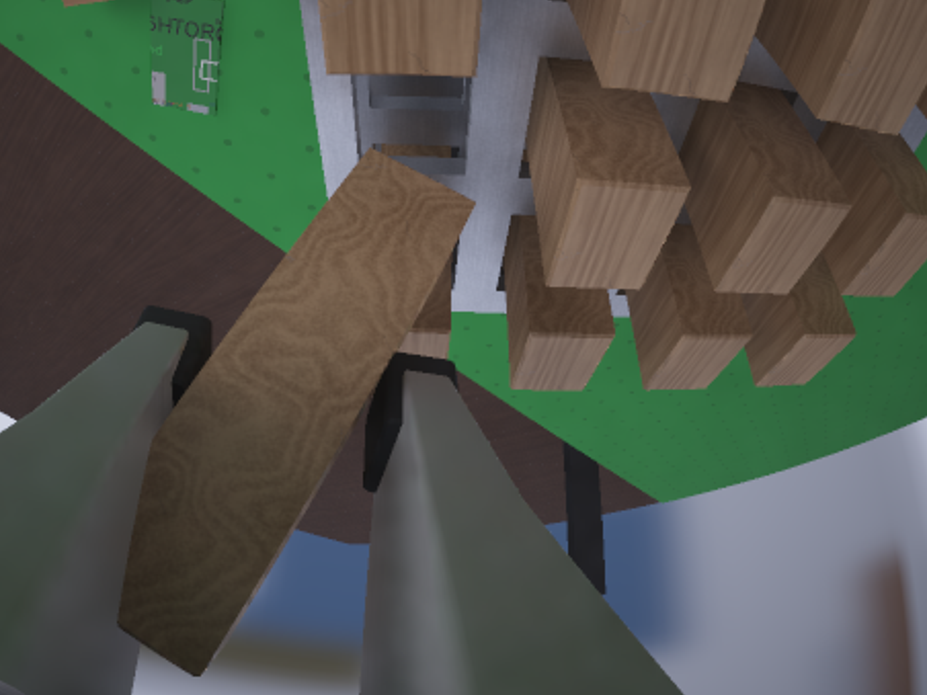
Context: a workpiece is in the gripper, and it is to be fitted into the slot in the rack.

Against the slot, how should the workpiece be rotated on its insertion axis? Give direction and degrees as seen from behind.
Anticlockwise 14°
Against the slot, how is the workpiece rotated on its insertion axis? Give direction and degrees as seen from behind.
Clockwise 14°
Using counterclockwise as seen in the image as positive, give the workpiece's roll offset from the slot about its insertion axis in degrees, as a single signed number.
-14
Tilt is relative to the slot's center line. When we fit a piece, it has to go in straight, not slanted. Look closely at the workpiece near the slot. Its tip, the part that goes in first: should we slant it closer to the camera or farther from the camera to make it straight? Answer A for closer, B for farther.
B
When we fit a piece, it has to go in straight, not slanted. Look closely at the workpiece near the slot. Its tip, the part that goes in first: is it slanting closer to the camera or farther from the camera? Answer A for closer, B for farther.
A
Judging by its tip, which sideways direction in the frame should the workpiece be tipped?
Left
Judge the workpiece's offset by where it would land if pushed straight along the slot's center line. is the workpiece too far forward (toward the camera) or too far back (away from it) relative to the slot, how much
too far back, 4 mm
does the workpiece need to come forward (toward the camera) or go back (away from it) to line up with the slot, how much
forward, 4 mm
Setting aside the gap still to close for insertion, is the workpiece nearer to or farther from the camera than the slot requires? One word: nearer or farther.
farther
